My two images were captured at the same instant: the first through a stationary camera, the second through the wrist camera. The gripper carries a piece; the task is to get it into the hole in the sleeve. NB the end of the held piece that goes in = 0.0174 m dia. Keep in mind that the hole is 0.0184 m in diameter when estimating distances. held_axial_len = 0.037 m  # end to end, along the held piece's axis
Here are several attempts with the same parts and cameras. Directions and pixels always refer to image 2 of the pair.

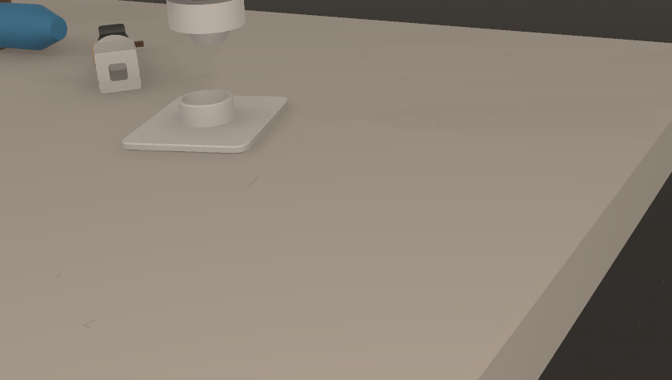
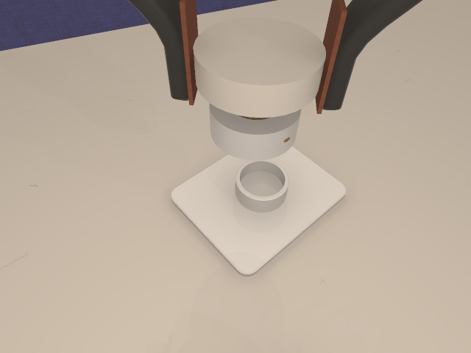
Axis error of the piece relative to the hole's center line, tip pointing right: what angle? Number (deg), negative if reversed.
+0.2
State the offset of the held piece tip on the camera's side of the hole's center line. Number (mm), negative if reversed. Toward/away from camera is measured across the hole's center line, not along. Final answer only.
+2
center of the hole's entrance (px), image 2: x=262, y=178
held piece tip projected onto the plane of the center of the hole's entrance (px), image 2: x=249, y=181

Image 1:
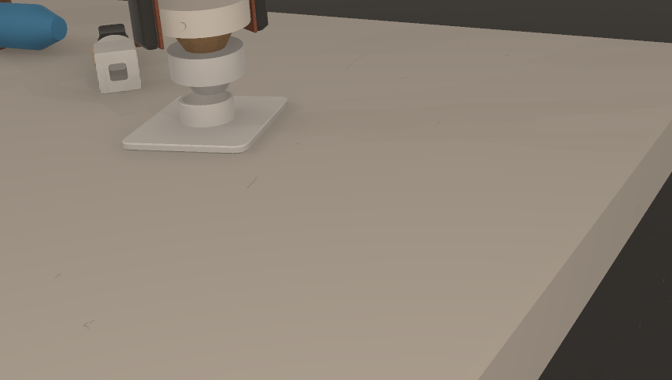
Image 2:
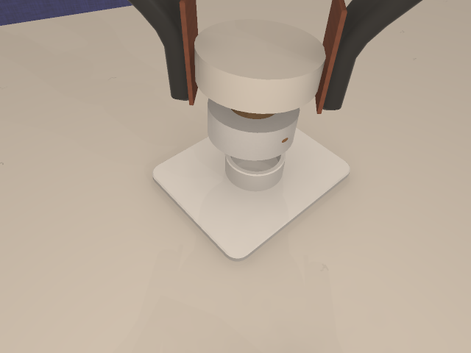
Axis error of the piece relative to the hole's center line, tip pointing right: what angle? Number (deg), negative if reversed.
-1.9
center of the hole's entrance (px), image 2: x=255, y=152
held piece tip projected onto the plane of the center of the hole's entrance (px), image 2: x=248, y=152
